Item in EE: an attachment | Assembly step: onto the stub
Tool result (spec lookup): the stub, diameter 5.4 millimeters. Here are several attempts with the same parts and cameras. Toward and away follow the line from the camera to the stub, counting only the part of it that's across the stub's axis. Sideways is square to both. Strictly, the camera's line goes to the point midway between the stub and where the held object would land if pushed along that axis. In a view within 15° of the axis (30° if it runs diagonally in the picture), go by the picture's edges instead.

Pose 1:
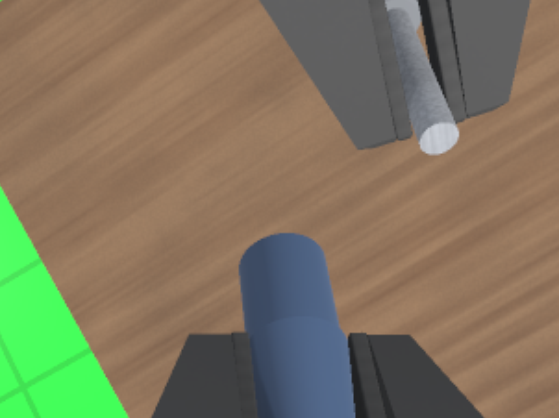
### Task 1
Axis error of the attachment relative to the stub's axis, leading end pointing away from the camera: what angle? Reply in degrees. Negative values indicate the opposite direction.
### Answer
2.8

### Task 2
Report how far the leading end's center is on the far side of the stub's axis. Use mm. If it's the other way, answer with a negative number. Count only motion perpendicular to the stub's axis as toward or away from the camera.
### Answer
9.6

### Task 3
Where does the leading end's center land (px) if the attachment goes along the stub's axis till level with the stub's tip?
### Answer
x=277, y=241

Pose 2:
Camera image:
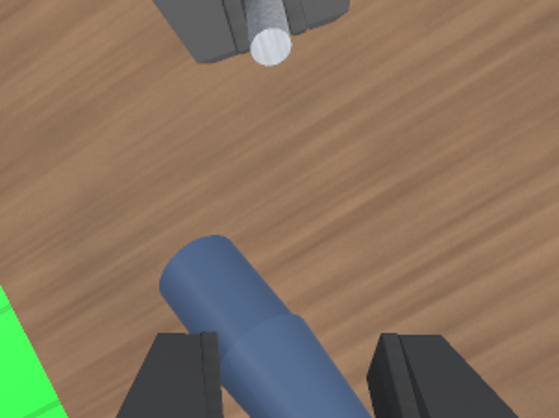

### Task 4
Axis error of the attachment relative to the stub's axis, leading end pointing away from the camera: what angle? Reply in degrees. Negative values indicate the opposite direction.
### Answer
-6.5

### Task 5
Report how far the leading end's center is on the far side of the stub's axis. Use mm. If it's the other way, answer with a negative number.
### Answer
26.8

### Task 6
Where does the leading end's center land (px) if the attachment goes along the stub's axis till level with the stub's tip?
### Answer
x=193, y=211

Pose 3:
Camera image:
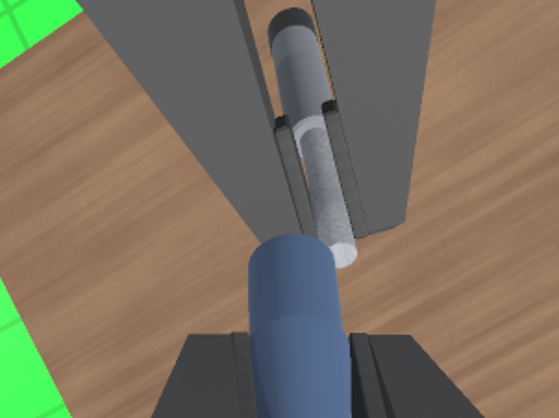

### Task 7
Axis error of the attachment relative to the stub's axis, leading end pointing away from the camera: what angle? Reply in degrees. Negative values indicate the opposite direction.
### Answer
2.4

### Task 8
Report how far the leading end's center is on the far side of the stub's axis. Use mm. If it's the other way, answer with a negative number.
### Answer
-2.9

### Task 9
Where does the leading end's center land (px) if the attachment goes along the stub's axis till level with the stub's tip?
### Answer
x=288, y=252

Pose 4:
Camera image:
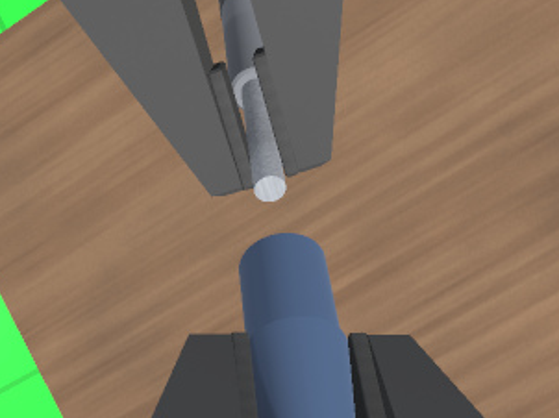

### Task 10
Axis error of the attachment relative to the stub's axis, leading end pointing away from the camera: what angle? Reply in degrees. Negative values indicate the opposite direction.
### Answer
0.0

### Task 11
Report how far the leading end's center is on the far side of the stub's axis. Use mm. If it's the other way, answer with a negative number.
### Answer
0.0

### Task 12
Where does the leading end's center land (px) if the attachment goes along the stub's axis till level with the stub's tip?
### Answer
x=270, y=189

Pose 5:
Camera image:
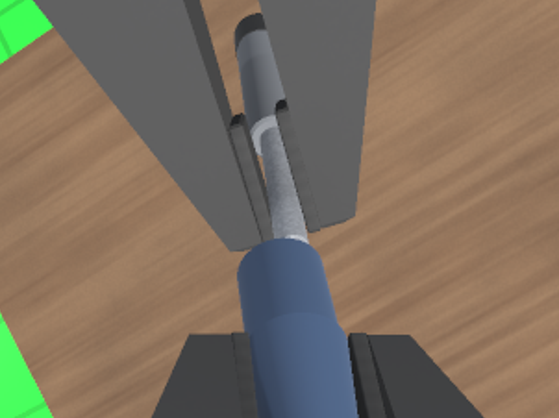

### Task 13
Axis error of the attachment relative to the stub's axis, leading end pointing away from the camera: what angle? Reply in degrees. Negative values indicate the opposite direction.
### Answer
4.4

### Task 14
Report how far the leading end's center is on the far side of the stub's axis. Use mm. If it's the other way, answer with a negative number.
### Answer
-2.6

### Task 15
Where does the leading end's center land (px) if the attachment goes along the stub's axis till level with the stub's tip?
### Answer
x=274, y=238

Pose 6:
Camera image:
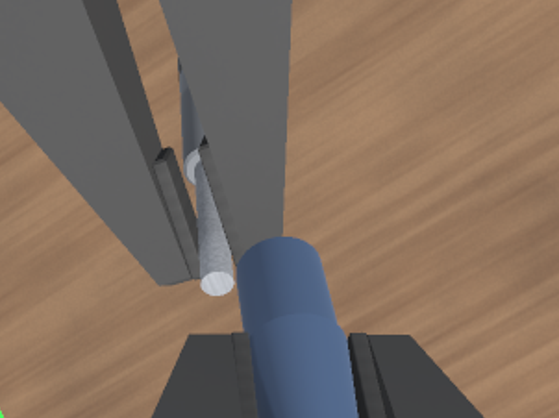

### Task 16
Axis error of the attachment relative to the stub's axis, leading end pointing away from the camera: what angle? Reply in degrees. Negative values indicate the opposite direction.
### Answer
3.2

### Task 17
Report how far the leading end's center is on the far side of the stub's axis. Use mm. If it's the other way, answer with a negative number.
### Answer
-3.8

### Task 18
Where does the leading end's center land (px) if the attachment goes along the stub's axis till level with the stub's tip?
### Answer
x=276, y=259

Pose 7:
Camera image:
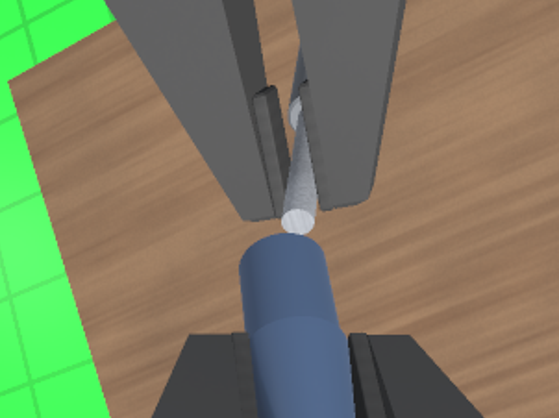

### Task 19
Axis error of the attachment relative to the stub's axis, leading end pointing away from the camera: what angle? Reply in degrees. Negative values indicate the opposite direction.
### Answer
0.6

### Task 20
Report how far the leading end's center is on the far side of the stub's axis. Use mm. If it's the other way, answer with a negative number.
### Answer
-1.3

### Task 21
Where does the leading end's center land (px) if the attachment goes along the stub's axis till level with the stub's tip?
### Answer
x=289, y=214

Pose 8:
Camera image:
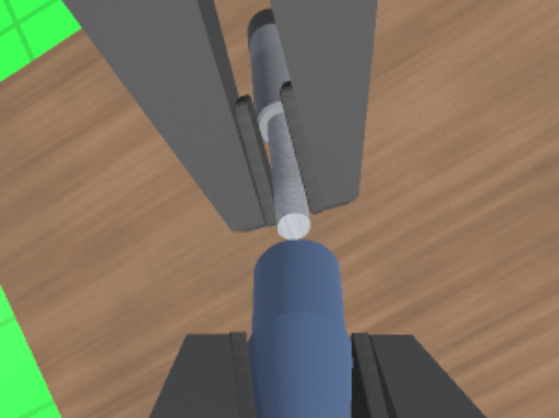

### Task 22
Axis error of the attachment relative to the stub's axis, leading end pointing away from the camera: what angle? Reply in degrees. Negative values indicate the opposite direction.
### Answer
4.1

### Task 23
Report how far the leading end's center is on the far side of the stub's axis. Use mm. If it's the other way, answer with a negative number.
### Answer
1.2

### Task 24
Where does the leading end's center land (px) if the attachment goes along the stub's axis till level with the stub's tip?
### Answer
x=291, y=233
